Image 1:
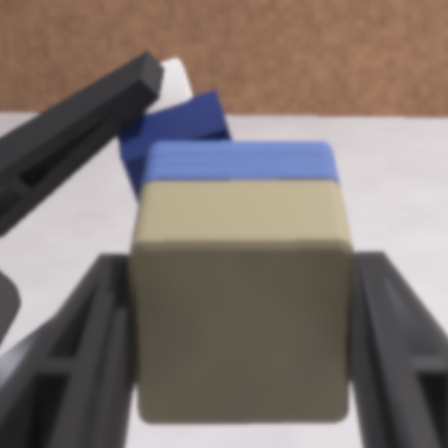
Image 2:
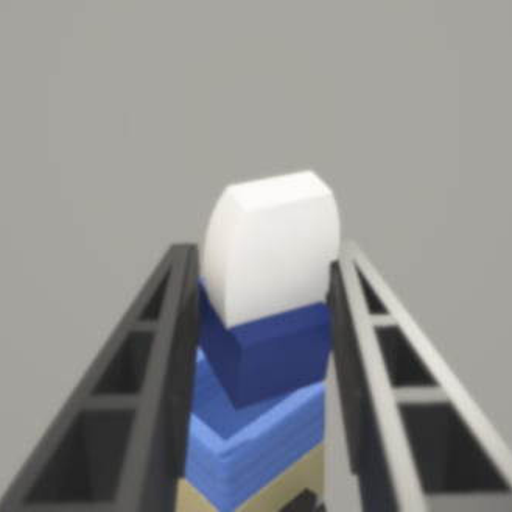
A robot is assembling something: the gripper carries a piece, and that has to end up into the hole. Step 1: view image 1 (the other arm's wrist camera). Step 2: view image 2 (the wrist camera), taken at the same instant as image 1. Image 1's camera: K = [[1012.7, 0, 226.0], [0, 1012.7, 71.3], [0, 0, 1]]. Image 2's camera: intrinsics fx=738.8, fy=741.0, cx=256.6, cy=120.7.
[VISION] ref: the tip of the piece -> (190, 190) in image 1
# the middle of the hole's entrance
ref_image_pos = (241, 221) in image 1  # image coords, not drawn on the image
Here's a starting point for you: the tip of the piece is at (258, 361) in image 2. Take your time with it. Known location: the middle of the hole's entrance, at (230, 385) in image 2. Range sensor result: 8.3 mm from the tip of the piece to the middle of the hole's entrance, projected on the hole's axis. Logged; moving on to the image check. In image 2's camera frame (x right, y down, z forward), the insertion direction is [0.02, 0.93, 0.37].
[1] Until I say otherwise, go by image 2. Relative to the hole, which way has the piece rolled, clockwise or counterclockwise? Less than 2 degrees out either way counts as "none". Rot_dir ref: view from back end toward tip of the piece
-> clockwise

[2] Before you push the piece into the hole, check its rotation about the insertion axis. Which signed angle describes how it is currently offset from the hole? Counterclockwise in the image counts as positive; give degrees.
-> -15.6°

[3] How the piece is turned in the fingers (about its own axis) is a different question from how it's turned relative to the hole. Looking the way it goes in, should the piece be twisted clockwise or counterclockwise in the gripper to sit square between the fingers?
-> It should be twisted clockwise in the gripper.

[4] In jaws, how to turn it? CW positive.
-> +26.4°

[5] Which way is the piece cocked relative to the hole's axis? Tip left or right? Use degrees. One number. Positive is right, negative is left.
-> -6.5

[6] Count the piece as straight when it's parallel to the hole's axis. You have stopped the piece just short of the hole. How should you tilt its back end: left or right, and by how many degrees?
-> Left, 6.5°

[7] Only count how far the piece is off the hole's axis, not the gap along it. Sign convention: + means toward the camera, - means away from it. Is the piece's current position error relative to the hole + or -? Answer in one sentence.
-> The error is +.

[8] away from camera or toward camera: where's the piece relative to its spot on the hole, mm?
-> toward camera, 5 mm

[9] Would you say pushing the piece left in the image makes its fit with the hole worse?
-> No

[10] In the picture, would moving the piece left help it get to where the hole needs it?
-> Yes

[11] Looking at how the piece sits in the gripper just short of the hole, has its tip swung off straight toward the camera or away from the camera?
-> Its tip has swung 5.8° away from the camera.

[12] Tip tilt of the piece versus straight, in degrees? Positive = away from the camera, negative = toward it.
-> +5.8°
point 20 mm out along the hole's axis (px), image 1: (240, 152)
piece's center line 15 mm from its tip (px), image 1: (179, 140)
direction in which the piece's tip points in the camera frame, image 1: [0.14, 0.37, -0.92]
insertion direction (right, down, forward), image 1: [-0.01, 0.35, -0.94]
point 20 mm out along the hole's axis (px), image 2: (225, 276)
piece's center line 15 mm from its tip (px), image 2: (268, 281)
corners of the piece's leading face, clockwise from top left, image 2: (196, 342), (276, 319), (321, 382), (236, 411)
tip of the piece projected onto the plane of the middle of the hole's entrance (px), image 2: (259, 406)
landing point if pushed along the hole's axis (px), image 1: (187, 221)
